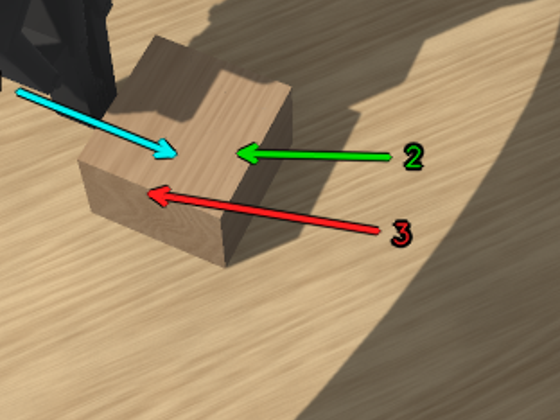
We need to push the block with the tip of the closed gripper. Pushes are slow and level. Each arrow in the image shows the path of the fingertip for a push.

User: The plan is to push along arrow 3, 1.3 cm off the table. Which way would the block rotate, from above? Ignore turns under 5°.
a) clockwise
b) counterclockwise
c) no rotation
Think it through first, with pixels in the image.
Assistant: The push goes from (376, 230) to (151, 193).
In the image, it goes mostly left.
The center of mass is at (190, 150). Projected to the push's height, it's at (191, 157).
The push's line passes below the center of mass.
Pushing left, below the center of mass, turns it clockwise.
Answer: a
